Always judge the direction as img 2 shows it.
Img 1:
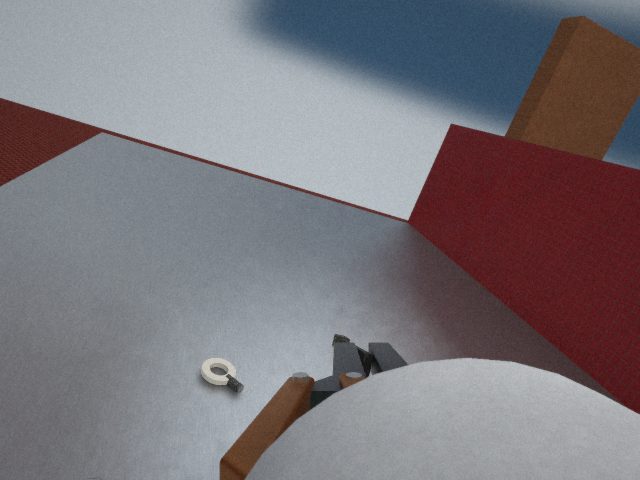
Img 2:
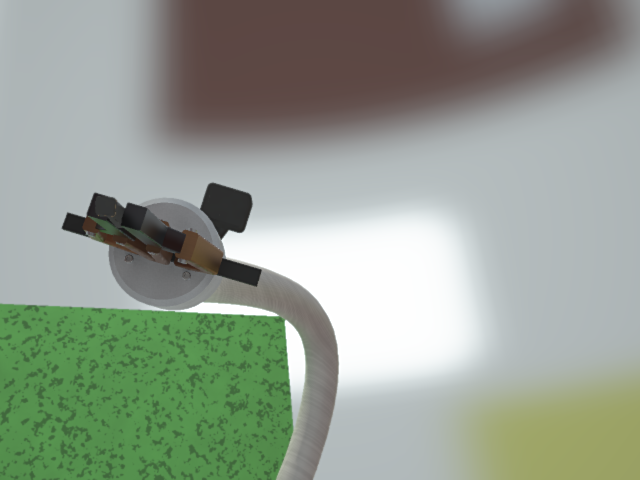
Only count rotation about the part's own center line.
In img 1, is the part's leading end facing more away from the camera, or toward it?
Away

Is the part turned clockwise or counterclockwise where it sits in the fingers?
Counterclockwise
